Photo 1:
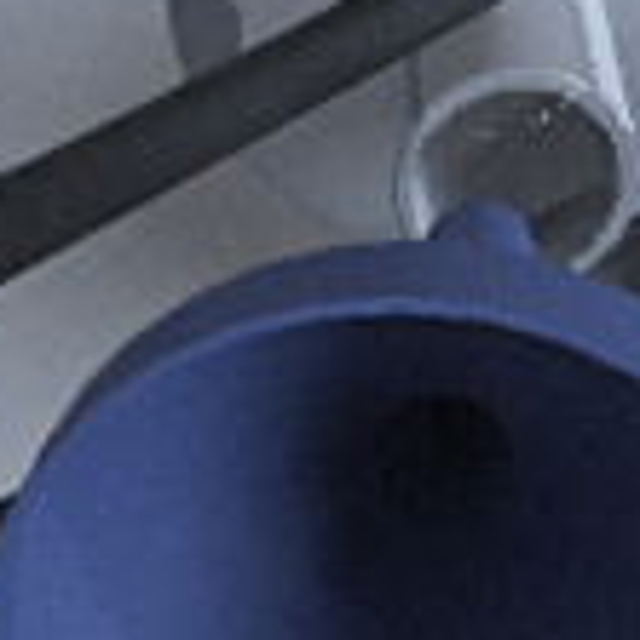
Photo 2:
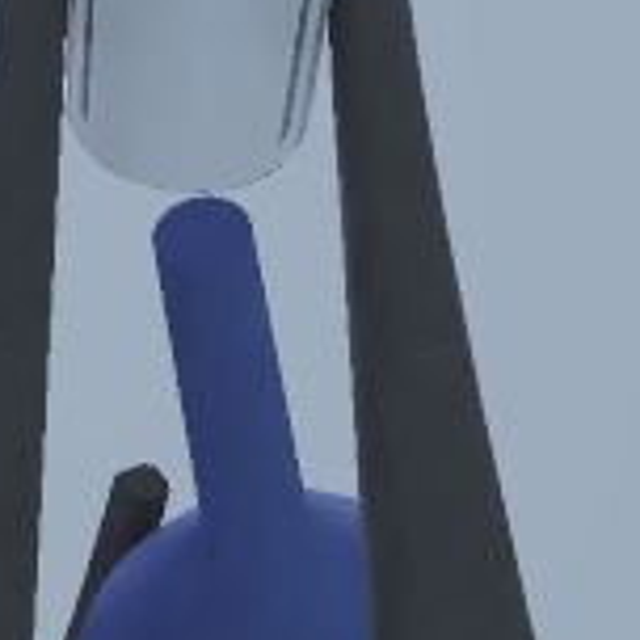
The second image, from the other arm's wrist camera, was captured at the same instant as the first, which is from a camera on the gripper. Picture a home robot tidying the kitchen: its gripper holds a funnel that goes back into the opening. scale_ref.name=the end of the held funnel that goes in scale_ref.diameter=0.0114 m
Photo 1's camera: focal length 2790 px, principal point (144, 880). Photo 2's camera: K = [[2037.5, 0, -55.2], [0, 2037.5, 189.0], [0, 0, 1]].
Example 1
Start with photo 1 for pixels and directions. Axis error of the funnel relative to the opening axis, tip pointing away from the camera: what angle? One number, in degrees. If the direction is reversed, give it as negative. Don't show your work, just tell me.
10.6
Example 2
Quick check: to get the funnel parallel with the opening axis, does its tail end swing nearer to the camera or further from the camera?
further
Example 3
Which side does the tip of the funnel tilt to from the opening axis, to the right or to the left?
right
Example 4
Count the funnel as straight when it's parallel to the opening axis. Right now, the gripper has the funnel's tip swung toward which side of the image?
Right
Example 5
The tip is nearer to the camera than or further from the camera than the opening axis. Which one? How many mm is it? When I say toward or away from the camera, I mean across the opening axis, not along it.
1 mm nearer
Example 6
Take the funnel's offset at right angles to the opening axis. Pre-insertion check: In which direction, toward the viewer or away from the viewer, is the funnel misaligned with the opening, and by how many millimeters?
Toward the viewer, 1 mm
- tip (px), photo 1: (477, 252)
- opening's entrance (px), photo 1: (515, 186)
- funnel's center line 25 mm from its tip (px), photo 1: (460, 353)
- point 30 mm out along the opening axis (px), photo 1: (541, 356)
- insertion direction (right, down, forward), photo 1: [0.03, -0.64, 0.77]
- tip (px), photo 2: (202, 233)
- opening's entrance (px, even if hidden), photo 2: (185, 104)
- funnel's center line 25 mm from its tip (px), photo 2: (232, 399)
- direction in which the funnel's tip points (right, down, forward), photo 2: [-0.21, -0.67, -0.71]
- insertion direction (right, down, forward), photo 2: [-0.01, -0.67, -0.75]
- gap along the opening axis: 13 mm
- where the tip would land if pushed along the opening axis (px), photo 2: (214, 133)
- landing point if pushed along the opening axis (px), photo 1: (468, 181)
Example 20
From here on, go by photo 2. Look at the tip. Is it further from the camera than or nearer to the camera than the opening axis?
nearer
